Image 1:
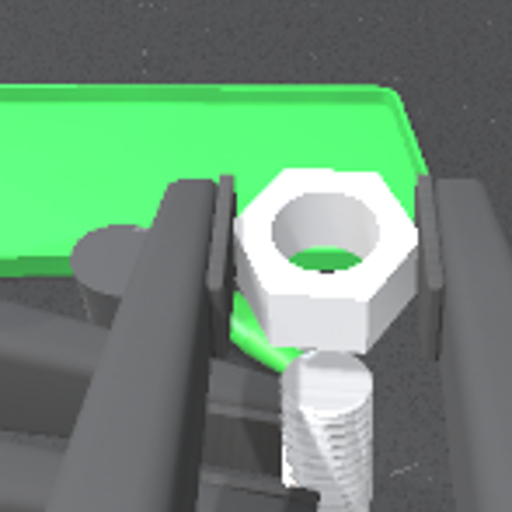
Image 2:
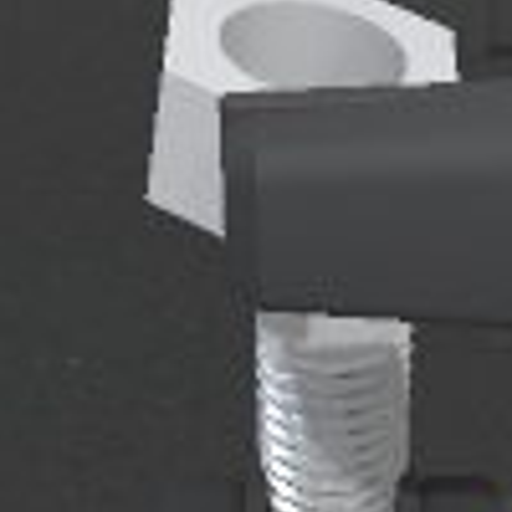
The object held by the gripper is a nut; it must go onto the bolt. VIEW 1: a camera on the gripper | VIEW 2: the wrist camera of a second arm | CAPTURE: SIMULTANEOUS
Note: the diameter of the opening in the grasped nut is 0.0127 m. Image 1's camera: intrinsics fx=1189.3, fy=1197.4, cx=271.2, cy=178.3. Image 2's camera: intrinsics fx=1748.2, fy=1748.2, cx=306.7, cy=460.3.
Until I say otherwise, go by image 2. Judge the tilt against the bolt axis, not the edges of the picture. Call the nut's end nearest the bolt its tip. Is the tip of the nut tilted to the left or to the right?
The tip is tilted to the left.
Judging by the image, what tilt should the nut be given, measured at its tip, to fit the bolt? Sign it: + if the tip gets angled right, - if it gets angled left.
10.3°
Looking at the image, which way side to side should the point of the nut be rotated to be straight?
Right
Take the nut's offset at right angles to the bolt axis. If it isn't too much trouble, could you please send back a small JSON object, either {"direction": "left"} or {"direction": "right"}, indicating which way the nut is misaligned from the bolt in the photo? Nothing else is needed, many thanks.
{"direction": "left"}
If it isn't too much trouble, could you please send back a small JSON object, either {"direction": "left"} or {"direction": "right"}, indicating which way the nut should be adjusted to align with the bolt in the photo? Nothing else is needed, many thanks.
{"direction": "right"}
